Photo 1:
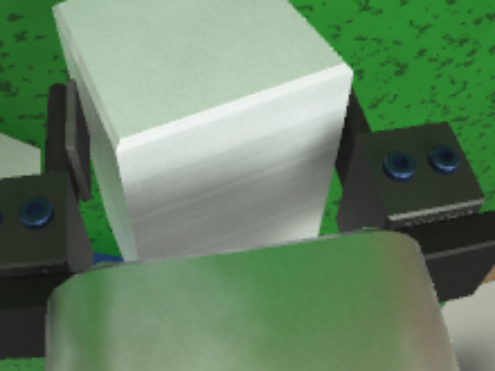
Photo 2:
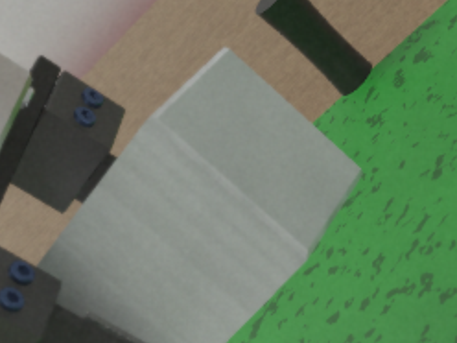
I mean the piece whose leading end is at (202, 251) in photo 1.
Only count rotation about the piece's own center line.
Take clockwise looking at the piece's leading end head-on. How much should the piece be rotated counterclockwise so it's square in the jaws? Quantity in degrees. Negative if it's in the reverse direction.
16

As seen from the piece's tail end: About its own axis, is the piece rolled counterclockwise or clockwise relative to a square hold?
counterclockwise

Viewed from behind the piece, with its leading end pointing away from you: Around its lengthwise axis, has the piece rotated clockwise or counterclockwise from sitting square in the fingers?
counterclockwise
